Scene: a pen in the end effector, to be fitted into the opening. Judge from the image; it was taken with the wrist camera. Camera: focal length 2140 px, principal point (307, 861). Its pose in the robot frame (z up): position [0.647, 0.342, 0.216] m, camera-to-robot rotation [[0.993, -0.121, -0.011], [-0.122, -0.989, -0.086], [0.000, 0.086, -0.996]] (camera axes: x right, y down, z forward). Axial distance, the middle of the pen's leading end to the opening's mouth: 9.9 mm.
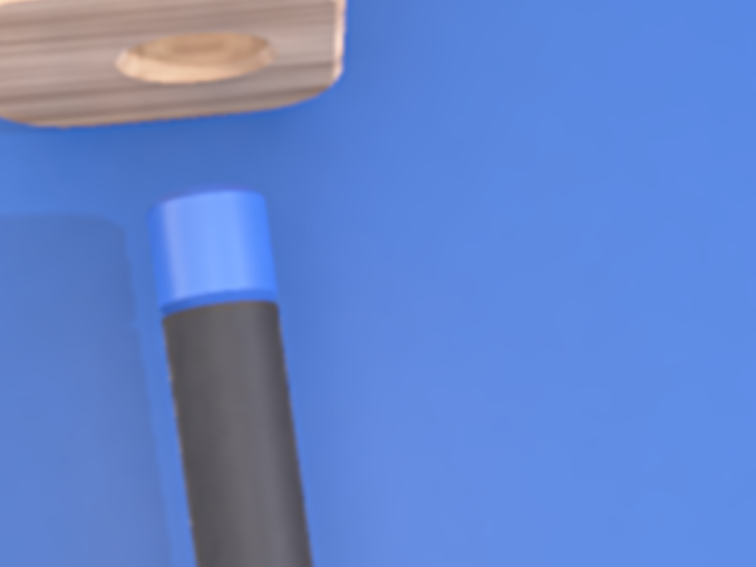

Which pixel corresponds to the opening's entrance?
(197, 58)

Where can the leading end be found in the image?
(203, 196)

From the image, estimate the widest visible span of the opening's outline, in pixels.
142

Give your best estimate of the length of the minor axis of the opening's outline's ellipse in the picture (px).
41

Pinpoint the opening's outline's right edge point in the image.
(269, 52)

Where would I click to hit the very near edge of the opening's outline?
(196, 36)

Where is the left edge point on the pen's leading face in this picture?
(155, 202)

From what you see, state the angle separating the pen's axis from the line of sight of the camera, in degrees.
77.6

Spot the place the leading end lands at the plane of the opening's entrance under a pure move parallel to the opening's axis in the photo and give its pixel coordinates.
(194, 86)

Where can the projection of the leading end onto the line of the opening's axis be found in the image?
(207, 173)

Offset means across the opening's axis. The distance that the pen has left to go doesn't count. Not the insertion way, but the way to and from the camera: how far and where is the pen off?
8.9 mm too far from the camera

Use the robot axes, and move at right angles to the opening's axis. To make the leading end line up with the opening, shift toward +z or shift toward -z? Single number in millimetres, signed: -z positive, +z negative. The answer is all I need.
-8.8

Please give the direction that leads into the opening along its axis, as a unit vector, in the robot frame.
[0.04, 1.00, 0.00]

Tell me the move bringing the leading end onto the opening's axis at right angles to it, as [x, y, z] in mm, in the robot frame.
[0.8, 0.0, 8.8]

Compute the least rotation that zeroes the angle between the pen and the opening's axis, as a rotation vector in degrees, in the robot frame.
[0, 0, -3]

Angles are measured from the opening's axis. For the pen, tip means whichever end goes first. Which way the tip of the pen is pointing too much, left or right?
It points too much to the left.

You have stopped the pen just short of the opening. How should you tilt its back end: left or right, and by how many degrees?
Left, 2.9°

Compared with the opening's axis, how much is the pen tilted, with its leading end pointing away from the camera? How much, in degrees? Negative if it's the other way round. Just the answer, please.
-0.1
